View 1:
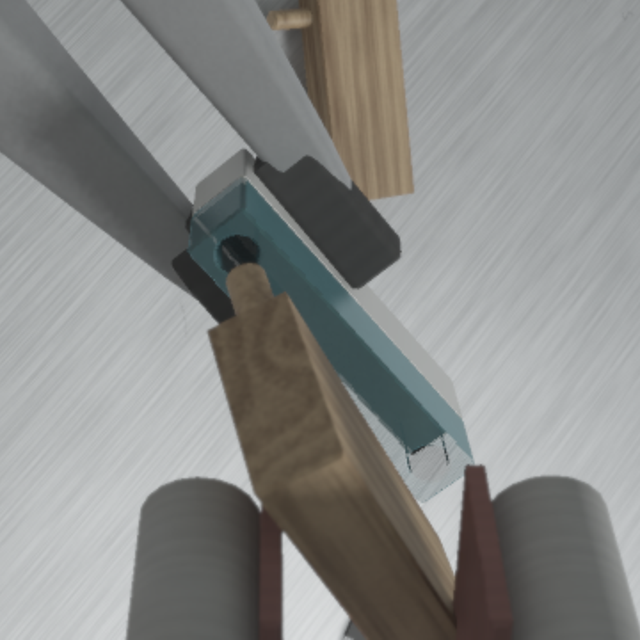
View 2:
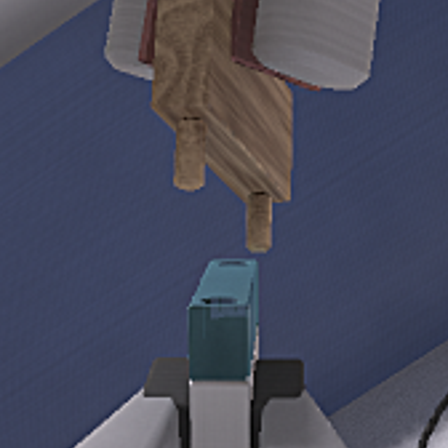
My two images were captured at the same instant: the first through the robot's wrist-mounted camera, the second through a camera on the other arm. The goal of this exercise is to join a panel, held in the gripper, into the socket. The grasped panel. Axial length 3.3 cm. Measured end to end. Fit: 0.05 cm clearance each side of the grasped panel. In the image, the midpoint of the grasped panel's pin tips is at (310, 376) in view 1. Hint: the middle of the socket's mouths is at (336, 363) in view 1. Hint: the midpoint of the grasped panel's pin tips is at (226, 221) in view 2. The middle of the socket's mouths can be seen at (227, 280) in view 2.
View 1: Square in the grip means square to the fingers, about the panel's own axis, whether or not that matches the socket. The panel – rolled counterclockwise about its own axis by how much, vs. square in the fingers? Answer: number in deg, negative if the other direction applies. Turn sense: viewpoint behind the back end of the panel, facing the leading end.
23

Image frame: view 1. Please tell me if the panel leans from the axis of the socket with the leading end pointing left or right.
Left

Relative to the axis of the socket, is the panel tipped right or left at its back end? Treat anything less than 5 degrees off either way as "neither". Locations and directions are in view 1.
Right

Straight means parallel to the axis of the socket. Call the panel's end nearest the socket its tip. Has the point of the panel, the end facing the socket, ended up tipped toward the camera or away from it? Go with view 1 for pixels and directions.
Toward the camera

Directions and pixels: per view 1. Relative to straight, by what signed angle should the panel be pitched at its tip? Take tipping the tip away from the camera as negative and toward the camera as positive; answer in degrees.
-19°

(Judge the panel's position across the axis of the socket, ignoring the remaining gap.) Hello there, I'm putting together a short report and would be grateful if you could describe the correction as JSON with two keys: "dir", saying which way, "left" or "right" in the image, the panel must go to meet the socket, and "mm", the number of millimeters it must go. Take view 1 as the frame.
{"dir": "right", "mm": 3.3}

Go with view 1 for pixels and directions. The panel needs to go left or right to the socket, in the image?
Right

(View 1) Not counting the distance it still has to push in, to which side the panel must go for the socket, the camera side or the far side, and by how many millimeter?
To the far side, 4.2 mm.

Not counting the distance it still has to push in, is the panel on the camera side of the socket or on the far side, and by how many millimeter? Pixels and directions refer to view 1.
On the camera side, 4.2 mm.

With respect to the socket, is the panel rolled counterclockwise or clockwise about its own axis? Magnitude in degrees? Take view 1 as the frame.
Clockwise, 14 degrees
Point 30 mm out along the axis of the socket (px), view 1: (349, 493)
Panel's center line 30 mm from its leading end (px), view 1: (383, 580)
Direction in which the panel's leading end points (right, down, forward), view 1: [-0.23, -0.61, 0.76]
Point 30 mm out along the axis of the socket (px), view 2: (226, 105)
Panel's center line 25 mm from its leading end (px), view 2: (231, 83)
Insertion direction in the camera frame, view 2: [0.00, 0.99, 0.15]
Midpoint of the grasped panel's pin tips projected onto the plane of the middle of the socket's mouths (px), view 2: (227, 285)
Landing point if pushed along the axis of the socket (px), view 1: (307, 336)

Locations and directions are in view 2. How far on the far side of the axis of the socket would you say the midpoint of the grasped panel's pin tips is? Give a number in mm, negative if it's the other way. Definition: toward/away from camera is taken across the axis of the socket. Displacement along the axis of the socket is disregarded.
-5.4

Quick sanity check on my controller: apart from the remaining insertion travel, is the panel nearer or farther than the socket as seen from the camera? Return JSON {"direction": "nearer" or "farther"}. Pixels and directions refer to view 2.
{"direction": "nearer"}
